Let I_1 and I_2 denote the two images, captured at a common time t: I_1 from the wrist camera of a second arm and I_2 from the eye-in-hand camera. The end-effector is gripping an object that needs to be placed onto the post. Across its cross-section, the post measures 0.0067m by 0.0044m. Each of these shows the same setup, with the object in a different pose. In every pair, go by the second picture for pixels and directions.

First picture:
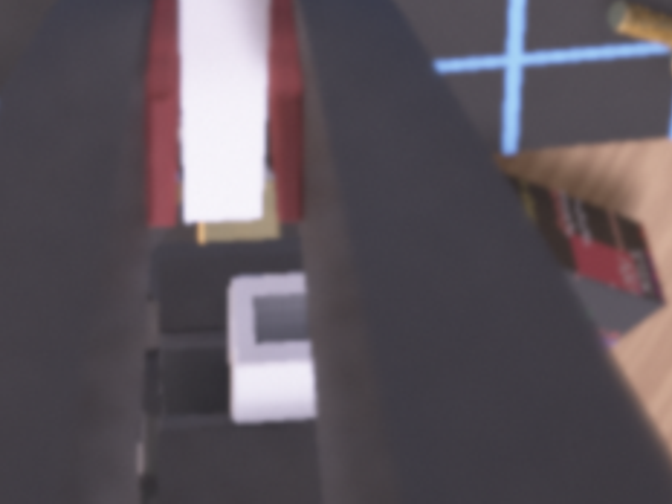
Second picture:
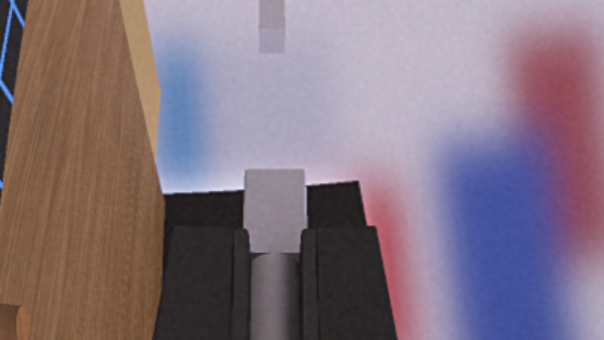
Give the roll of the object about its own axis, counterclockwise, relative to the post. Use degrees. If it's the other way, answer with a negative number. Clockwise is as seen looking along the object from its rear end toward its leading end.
-0.4
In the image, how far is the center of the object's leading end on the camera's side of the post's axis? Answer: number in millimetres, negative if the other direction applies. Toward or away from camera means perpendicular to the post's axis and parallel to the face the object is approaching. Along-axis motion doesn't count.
-7
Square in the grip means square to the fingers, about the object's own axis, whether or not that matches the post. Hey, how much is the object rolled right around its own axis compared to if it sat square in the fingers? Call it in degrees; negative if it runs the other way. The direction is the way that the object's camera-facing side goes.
0.4
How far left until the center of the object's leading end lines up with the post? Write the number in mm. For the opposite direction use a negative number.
1

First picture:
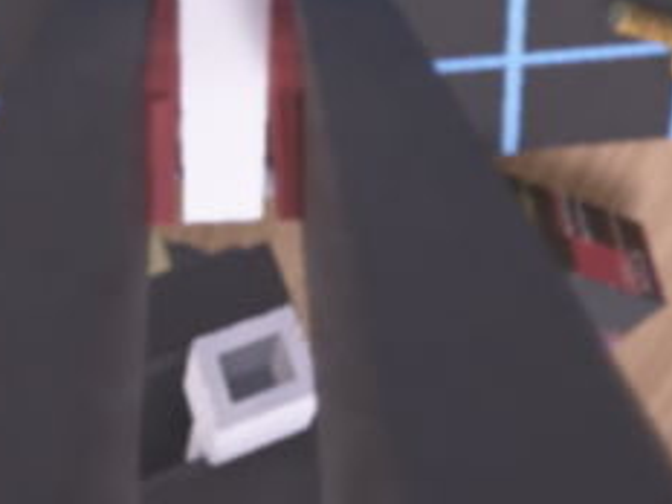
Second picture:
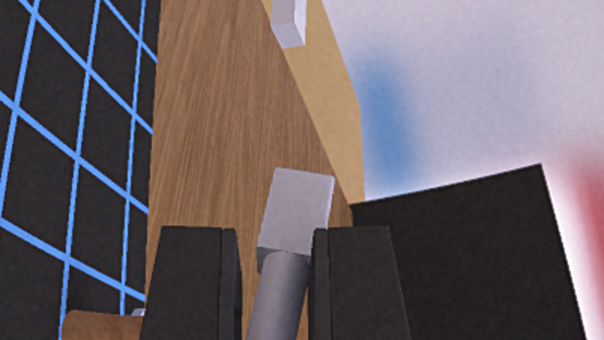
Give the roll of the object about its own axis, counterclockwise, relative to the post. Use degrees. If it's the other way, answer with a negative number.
-17.5
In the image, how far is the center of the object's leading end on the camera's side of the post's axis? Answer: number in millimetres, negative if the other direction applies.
-3
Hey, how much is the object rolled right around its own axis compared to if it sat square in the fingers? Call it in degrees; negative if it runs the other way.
0.2
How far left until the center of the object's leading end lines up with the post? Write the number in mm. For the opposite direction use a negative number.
4

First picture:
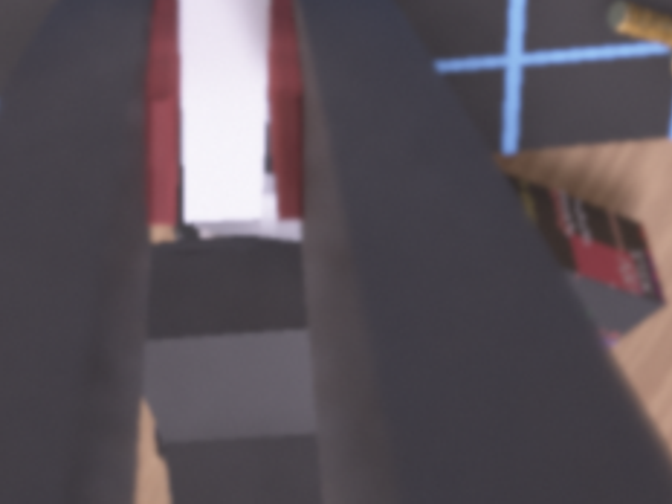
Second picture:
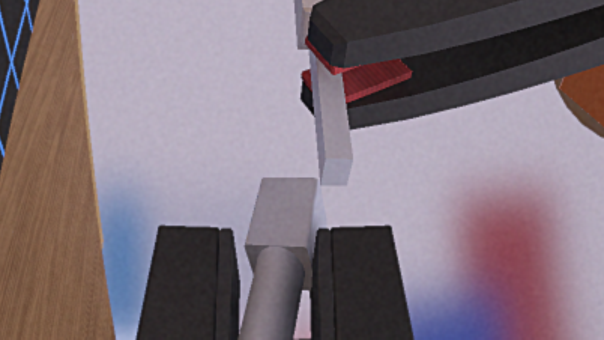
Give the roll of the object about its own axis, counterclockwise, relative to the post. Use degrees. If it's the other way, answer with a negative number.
14.2
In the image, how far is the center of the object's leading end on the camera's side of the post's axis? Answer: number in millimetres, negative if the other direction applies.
-3
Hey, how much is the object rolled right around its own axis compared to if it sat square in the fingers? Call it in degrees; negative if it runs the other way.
-9.4
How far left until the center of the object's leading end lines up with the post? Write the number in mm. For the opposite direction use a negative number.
-7

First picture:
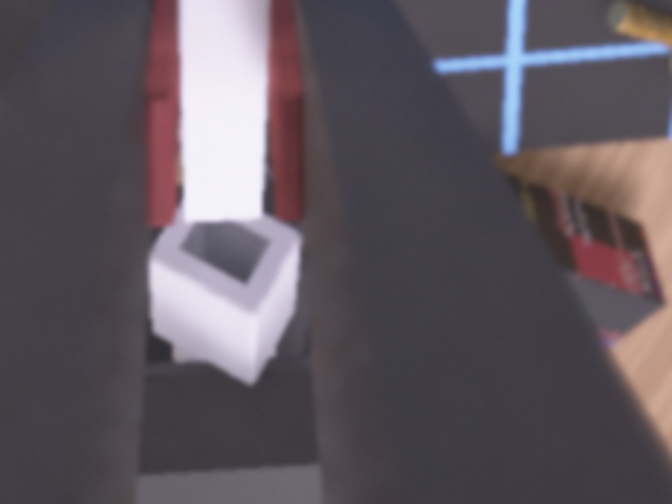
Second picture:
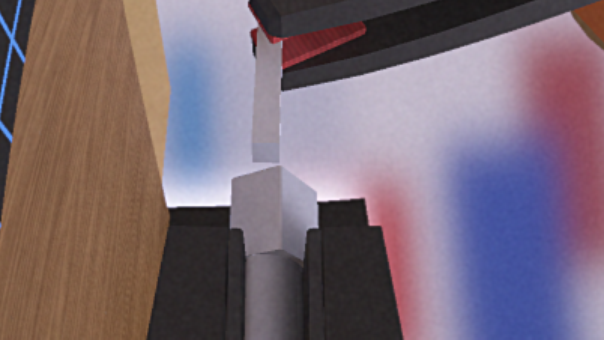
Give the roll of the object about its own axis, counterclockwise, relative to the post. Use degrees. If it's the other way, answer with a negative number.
31.7
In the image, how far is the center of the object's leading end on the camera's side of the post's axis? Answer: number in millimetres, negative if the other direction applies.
0
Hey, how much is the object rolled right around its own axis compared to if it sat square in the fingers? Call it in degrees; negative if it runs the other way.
-31.7
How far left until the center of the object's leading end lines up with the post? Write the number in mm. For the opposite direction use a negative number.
2
